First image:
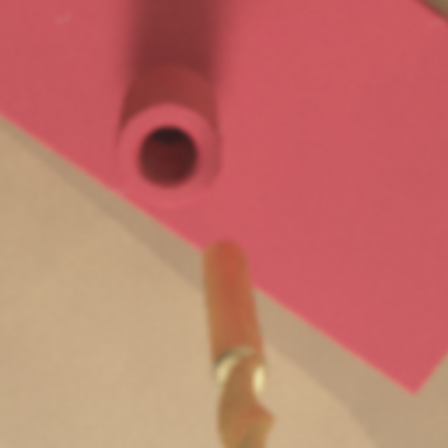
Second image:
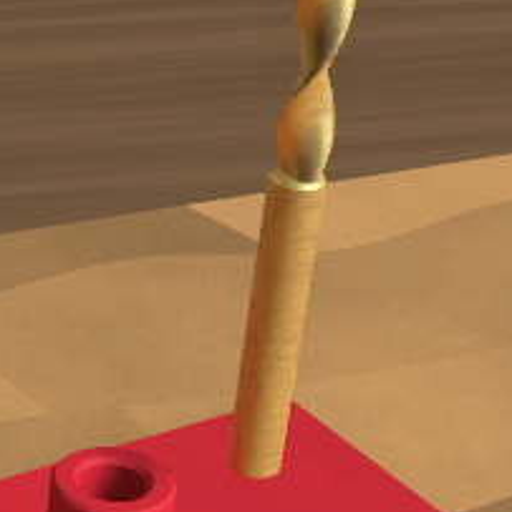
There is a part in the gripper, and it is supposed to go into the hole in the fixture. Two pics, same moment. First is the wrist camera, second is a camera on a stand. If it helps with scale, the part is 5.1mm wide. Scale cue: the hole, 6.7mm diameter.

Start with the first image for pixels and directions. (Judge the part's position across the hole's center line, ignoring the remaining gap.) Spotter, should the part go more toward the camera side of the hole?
Yes
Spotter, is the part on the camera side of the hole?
No
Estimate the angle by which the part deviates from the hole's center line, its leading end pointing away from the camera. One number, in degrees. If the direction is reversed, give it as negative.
0.0
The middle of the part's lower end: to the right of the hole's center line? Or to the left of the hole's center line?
right
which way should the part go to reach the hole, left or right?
left
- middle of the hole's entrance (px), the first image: (168, 154)
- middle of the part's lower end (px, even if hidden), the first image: (224, 260)
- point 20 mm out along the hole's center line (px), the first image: (166, 208)
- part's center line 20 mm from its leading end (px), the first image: (233, 327)
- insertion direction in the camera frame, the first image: [-0.01, -0.22, 0.98]
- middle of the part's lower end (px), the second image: (252, 468)
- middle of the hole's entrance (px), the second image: (113, 478)
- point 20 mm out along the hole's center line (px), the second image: (133, 299)
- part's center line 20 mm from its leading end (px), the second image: (280, 285)
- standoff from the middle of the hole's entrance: 1 mm
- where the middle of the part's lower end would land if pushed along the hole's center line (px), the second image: (251, 480)
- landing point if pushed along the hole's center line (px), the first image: (223, 256)
